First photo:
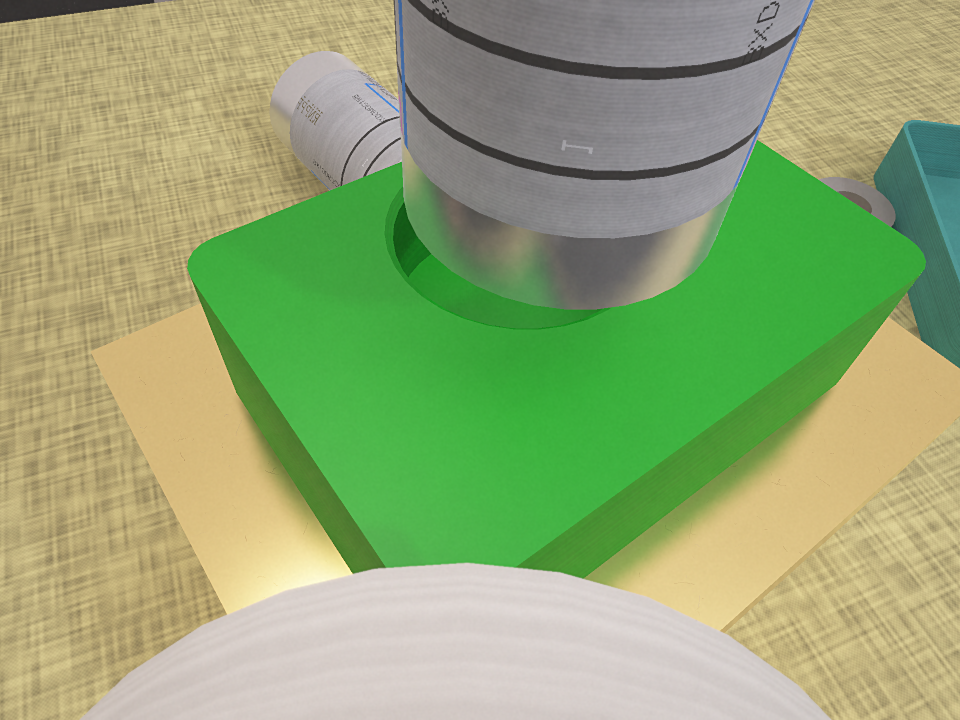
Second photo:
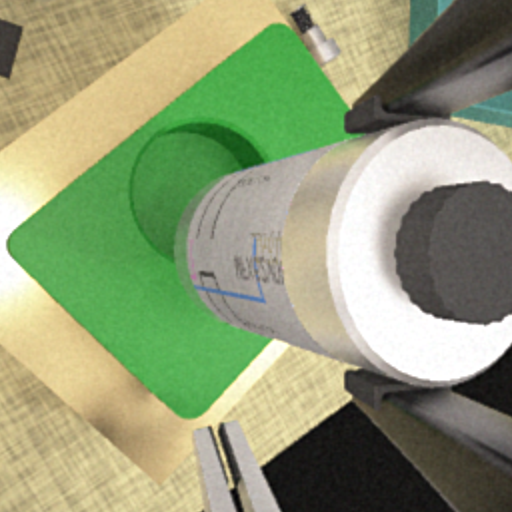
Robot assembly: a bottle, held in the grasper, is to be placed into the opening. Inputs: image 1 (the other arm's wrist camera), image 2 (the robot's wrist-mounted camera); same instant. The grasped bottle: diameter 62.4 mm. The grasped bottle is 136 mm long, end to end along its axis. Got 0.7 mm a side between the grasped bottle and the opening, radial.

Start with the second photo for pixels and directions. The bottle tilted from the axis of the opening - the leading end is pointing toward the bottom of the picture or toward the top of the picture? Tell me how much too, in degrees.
0°

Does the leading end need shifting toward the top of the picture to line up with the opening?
yes

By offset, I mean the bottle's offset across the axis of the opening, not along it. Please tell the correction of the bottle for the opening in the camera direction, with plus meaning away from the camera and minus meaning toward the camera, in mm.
-5 mm

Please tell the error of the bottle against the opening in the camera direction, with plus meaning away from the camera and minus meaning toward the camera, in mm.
+5 mm
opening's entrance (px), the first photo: [517, 228]
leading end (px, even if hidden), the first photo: [559, 200]
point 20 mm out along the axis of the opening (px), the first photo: [525, 163]
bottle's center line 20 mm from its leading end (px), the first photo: [574, 112]
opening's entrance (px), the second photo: [208, 194]
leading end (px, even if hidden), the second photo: [250, 249]
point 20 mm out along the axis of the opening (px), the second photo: [223, 190]
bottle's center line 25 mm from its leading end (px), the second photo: [275, 249]
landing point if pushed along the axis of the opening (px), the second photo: [225, 249]
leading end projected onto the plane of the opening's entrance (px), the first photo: [542, 300]

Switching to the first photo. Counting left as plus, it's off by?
-8 mm

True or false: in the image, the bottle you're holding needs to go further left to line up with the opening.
True
